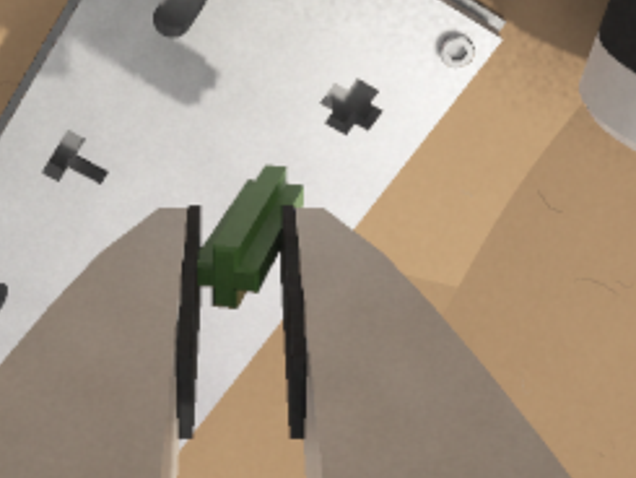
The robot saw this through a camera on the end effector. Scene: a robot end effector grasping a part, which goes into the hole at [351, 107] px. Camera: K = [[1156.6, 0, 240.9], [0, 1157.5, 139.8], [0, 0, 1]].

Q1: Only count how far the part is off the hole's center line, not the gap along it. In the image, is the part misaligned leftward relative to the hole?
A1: Yes
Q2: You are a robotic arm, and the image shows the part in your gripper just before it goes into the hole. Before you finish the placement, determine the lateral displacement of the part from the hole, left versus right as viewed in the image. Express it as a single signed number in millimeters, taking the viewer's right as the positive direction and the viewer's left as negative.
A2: -14 mm
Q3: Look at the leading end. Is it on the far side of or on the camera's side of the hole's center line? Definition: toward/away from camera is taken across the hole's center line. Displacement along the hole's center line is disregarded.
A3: Far side
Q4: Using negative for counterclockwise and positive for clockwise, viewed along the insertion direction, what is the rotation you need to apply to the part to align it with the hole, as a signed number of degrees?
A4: +32°
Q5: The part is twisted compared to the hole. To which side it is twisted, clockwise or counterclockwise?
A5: Counterclockwise
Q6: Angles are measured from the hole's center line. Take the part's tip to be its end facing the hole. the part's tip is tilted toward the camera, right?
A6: no
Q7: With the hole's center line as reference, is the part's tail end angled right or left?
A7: Left
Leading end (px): (276, 191)
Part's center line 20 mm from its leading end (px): (246, 240)
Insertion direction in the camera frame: [0.01, -0.46, 0.89]
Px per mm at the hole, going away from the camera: 5.2
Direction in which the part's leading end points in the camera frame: [0.24, -0.31, 0.92]
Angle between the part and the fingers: 16°
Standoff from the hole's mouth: 21 mm
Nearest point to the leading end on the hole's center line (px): (361, 166)
